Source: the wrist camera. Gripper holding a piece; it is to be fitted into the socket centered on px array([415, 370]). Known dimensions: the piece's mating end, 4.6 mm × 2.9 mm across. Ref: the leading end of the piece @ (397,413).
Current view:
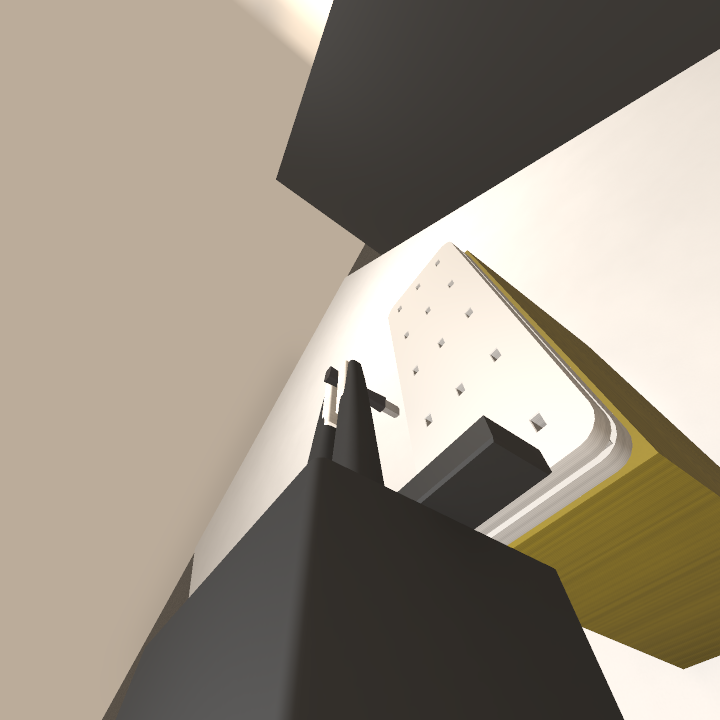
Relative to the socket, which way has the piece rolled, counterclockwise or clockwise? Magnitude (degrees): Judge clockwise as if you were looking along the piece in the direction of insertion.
Unclear from this view: probably between 45.0° clockwise and 0.0°. A closer look or another angle would help.
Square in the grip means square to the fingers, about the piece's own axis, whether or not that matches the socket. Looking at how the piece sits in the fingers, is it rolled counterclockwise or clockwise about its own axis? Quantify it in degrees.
Hard to tell from this view: somewhere between 24.0° clockwise and 21.0° counterclockwise. A closer look or another angle would help.
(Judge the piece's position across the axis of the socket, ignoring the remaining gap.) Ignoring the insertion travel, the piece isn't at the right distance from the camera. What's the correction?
Move it farther from the camera.
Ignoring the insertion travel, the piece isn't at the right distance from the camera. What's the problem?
It's too close to the camera.
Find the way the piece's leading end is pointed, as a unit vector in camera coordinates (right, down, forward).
[0.82, 0.49, 0.31]
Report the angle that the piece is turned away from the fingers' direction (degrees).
89.6
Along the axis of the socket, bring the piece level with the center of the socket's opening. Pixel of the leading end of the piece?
(400,414)
